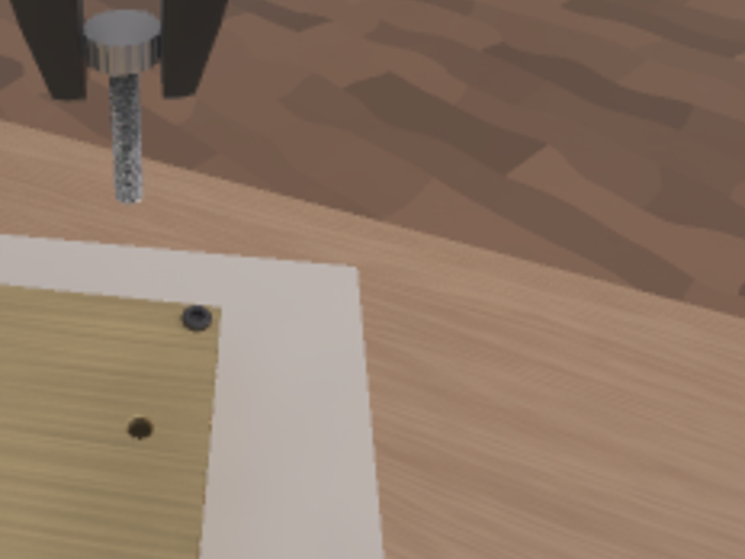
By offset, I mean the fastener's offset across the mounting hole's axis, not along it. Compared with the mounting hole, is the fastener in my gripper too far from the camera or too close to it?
It's too close to the camera.

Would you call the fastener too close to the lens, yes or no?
Yes
